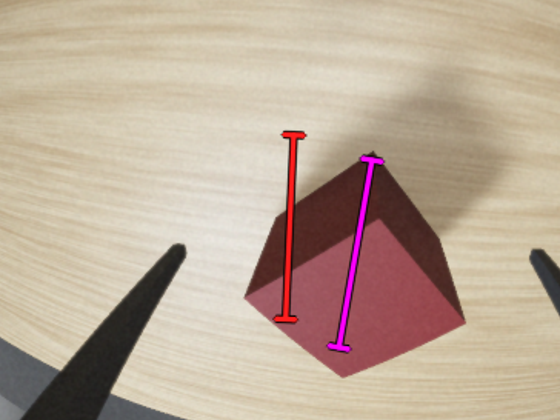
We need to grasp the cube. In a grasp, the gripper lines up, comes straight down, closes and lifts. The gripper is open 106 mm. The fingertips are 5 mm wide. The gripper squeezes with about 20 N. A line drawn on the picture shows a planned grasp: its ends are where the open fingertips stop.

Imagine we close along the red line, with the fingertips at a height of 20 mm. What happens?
It slips out as the fingers close.
